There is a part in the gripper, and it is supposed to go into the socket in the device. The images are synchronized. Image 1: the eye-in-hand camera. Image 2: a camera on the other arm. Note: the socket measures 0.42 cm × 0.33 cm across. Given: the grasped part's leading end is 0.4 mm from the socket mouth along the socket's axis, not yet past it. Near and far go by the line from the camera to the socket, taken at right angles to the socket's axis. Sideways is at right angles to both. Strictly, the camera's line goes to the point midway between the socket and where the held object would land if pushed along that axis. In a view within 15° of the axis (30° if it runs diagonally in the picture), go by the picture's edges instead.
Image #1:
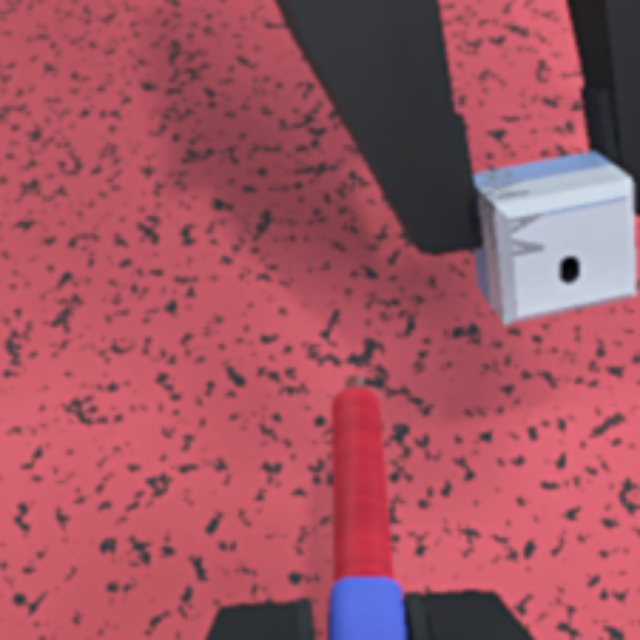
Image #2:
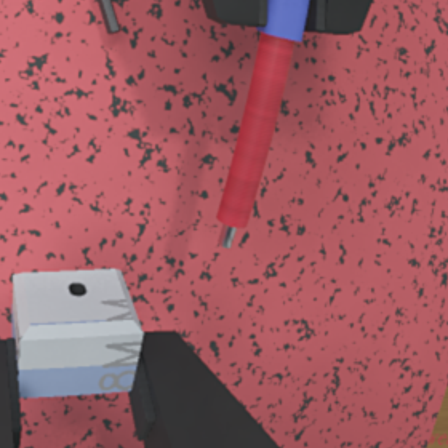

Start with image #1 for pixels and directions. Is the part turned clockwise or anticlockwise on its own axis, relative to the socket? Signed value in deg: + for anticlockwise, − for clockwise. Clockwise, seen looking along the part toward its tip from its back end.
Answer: -10

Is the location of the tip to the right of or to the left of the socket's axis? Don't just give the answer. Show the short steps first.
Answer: Tip at [353, 385], socket at [569, 269]
Gap along the axis ≈ 0.4 mm
Pushed straight in, it lands at [353, 384]
Its miss has a component of 201.3 px to the left
Scale that way ≈ 6.85 px/mm
Offset = 201.3 / 6.85 = 29.4 mm
Final answer: left

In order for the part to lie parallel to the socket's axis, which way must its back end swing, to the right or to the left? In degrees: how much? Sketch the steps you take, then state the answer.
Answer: Tip at [353, 385]
30 mm back along its center line: [361, 528]
If it were straight, that would be at [394, 506]
The difference has a component of 29.4 px to the left
At about 8.47 px/mm, that's 29.4 / 8.47 = 3.5 mm
Its back end leans asin(3.5 / 30) = 7° that way, so its tip points to the right
Final answer: 7° right

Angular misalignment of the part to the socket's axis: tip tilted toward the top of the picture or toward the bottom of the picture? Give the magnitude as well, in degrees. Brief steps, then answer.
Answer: Tip at [353, 385]
30 mm back along its center line: [361, 528]
If it were straight, that would be at [394, 506]
The difference has a component of 22.8 px toward the bottom of the picture
At about 7.19 px/mm, that's 22.8 / 7.19 = 3.2 mm
Its back end leans asin(3.2 / 30) = 6° that way, so its tip points toward the top of the picture
Final answer: 6° up

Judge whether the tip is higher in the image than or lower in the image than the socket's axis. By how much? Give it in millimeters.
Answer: 17.4 mm lower

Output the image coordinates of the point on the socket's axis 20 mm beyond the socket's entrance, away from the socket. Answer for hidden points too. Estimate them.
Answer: [624, 330]

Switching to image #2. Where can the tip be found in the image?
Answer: [224, 244]

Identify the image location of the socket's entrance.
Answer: [77, 289]

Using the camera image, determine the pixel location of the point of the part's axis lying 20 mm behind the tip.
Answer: [251, 151]

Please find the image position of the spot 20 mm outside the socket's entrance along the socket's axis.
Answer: [86, 189]

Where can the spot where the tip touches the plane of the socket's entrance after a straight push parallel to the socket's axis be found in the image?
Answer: [224, 245]
